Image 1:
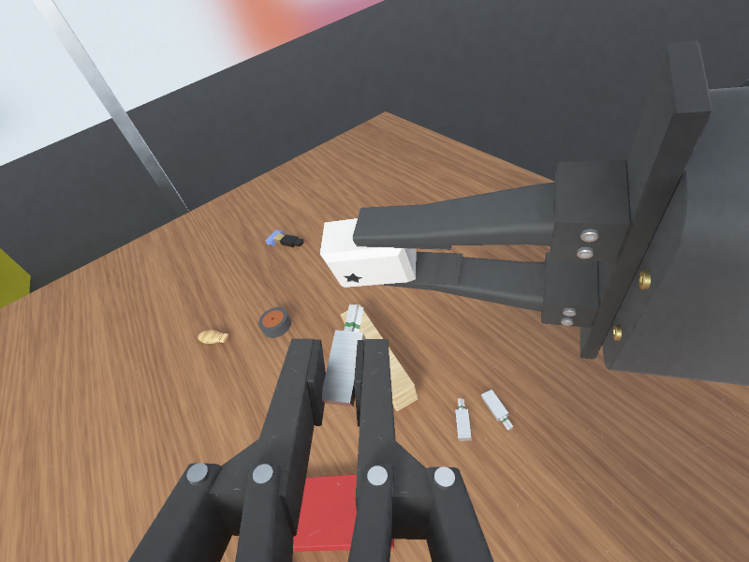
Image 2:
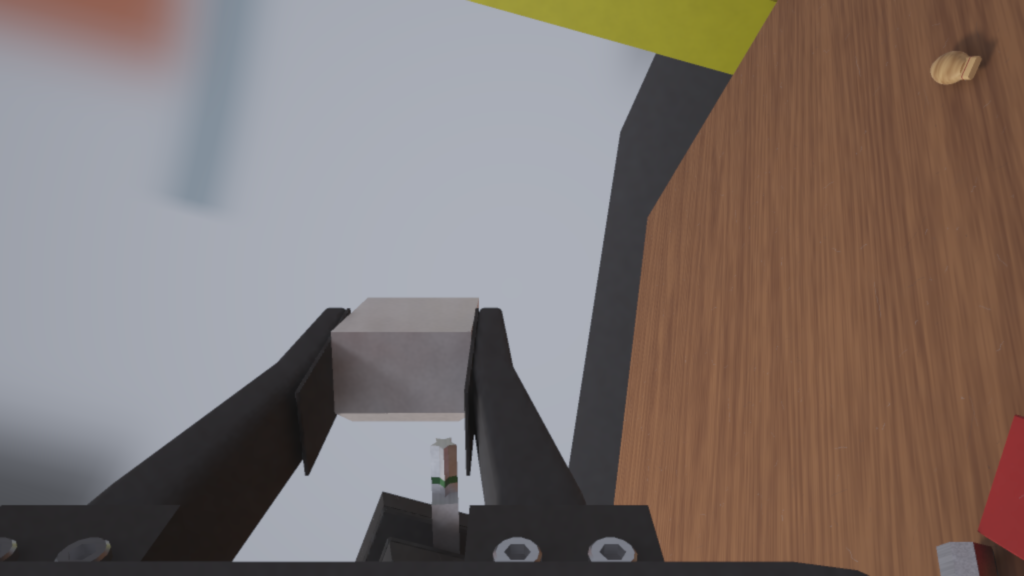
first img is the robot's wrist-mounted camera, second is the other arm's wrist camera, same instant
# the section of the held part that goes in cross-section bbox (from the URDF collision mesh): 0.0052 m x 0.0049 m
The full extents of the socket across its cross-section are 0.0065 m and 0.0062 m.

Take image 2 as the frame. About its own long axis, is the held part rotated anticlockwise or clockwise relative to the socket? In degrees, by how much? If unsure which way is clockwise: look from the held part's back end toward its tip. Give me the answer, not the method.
5° clockwise
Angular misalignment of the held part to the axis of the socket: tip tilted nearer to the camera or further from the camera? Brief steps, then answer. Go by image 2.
Tip at [443, 442]
20 mm back along its center line: [446, 531]
If it were straight, that would be at [445, 537]
The difference has a component of 5.5 px further from the camera
At about 2.57 px/mm, that's 5.5 / 2.57 = 2.1 mm
Its back end leans asin(2.1 / 20) = 6° that way, so its tip points nearer to the camera
So: nearer
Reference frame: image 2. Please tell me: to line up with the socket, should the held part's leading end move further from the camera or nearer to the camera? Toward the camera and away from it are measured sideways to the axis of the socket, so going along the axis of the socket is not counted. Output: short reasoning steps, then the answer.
Image 2: tip at [443, 442], socket at [436, 385]
Image 1: tip at [356, 306], socket at [353, 278]
Let g be the gap along the axis, d the offset away from image 2's camera, and s the offset to the right in image 2
s ≈ 1.2 mm
In image 2 it looks 11.1 mm out along the axis: 0.95 g - 0.31 d = 11.1
In image 1 it looks 2.1 mm across the axis (right is positive): -0.97 d + 0.25 s = 2.1
Solving: g = 11.1 mm, d = -1.9 mm
So: further
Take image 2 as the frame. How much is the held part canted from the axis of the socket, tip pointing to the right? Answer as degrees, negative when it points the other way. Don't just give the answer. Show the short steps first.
Tip at [443, 442]
20 mm back along its center line: [446, 531]
If it were straight, that would be at [445, 537]
The difference has a component of 1.4 px to the right
At about 4.99 px/mm, that's 1.4 / 4.99 = 0.3 mm
Its back end leans asin(0.3 / 20) = 1° that way, so its tip points to the left
So: -1
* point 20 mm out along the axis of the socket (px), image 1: [348, 328]
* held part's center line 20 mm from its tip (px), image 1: [345, 360]
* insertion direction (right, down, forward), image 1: [0.06, -0.87, 0.50]
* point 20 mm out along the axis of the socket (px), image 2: [438, 481]
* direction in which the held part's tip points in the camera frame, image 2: [0.00, -0.96, -0.28]
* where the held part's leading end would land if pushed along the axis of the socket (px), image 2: [442, 388]
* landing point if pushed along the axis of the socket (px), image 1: [358, 279]
